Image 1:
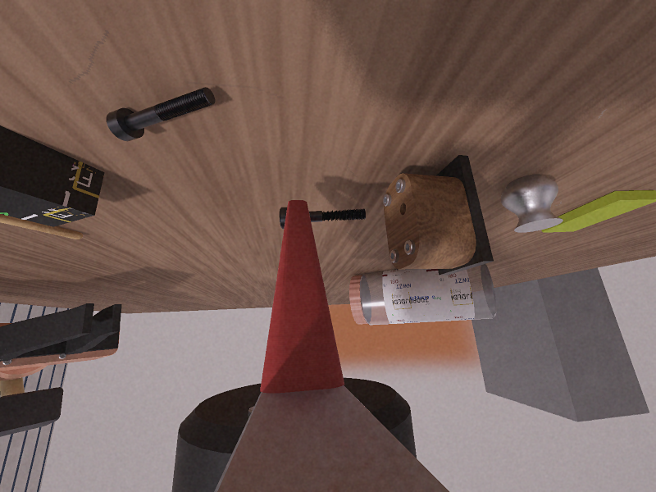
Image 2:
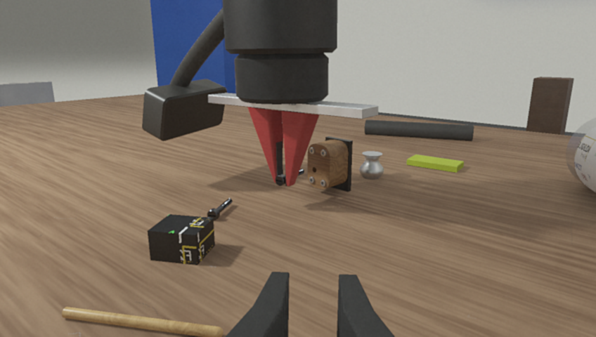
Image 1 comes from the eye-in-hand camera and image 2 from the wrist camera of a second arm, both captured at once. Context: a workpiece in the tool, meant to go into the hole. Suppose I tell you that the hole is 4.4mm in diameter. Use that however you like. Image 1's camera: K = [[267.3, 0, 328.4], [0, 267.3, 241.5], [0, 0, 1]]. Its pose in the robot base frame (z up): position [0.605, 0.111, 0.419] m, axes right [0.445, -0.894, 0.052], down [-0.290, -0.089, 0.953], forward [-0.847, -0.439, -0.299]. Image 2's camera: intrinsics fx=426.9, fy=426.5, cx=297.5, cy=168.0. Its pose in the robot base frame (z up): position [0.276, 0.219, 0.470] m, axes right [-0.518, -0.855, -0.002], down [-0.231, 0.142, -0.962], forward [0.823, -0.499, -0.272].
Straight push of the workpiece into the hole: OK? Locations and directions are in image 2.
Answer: No. Swing the workpiece's back end 4° up in the image and 11° farther from the camera, pivoting on its leading end. Shift the workpiece 1.5 mm down in the image and 1.9 mm farther from the camera. Then guide it straight in.
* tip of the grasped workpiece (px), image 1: x=364, y=214
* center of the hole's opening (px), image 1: x=403, y=208
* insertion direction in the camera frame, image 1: [0.98, 0.02, 0.22]
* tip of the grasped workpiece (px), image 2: x=302, y=171
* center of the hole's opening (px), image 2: x=314, y=169
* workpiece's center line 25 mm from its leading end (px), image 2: x=282, y=179
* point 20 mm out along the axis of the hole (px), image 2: x=295, y=175
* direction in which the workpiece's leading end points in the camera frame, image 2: [0.55, -0.22, 0.81]
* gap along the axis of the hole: 14.4 mm
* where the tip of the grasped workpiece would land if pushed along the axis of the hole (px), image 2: x=315, y=167
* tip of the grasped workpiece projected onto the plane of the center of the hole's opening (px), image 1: x=402, y=215

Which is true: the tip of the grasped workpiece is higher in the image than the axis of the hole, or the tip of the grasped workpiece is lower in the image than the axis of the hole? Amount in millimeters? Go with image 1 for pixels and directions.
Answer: lower, 2.4 mm

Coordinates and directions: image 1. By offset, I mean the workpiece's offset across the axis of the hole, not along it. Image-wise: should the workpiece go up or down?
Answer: Up
